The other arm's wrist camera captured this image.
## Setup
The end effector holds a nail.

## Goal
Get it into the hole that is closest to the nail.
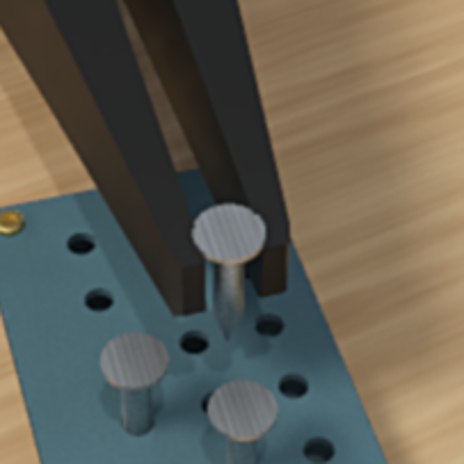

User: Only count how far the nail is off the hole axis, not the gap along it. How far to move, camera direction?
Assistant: 3.0 mm toward the camera.
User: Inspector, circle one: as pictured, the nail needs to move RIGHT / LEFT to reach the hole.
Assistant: Left
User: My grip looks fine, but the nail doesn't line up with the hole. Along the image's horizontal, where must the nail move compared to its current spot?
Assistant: To the left of it.
